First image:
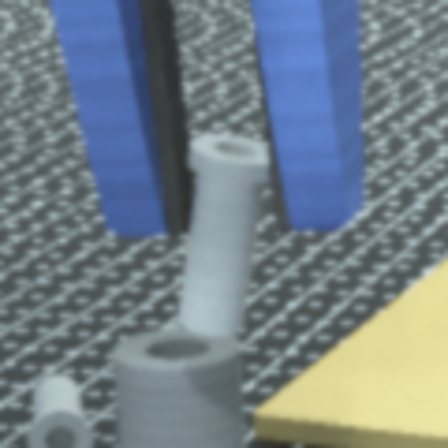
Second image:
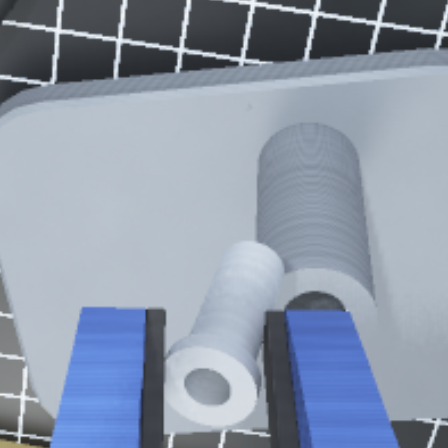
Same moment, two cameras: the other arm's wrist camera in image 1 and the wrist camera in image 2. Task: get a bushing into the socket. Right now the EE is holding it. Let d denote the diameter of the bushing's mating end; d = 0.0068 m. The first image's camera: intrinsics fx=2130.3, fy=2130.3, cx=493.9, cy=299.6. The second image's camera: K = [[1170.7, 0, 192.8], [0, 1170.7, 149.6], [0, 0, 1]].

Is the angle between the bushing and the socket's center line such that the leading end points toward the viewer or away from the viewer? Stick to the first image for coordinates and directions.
away
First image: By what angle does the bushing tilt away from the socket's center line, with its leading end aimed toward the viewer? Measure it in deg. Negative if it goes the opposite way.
-4
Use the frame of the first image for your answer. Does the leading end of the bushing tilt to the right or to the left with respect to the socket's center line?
left
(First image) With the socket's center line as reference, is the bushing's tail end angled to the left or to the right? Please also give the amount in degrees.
right, 11 degrees
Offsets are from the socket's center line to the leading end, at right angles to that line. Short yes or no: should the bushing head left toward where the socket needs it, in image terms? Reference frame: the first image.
Yes
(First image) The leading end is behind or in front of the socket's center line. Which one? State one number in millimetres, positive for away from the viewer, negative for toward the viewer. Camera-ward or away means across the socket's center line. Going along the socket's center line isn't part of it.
-13.5
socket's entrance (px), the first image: (177, 348)
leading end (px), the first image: (210, 323)
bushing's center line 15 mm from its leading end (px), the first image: (230, 188)
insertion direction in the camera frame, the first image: [0.01, 0.95, 0.30]
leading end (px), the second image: (252, 268)
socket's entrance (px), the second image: (315, 317)
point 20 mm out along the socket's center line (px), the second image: (320, 443)
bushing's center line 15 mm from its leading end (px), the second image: (218, 358)
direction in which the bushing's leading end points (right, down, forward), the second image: [0.26, -0.48, 0.84]
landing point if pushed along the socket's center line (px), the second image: (253, 229)
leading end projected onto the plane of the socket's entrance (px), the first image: (213, 387)
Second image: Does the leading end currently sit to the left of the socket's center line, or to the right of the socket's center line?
left
